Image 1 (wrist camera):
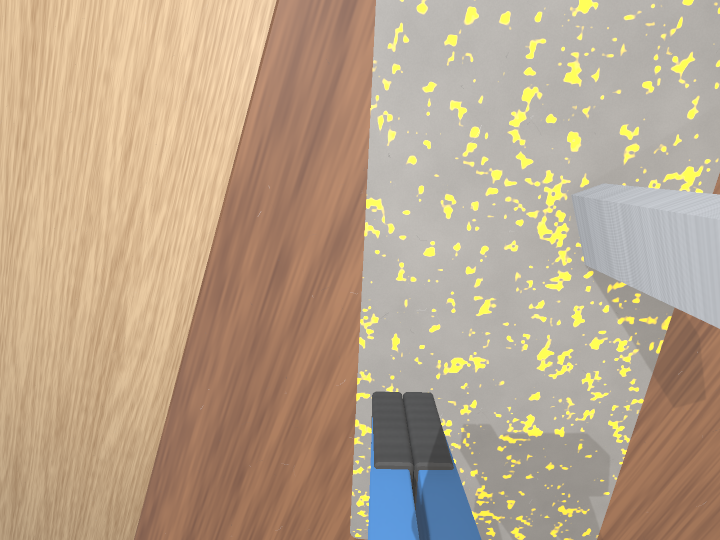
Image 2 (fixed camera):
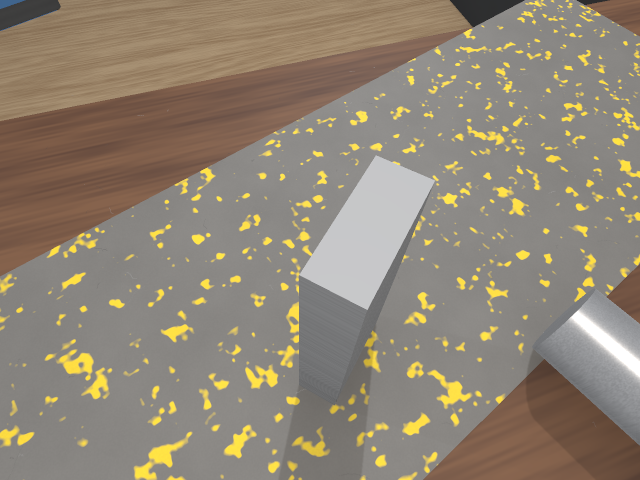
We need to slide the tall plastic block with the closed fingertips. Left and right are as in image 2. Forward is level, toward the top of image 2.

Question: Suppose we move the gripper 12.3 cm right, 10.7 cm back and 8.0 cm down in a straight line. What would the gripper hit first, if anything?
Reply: The tall plastic block
